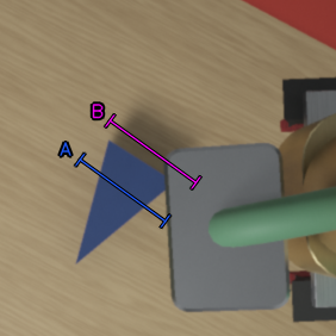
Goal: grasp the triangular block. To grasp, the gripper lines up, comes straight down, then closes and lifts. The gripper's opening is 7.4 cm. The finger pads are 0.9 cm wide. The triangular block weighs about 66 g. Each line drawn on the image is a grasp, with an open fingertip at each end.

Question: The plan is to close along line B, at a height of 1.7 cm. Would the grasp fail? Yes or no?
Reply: Yes
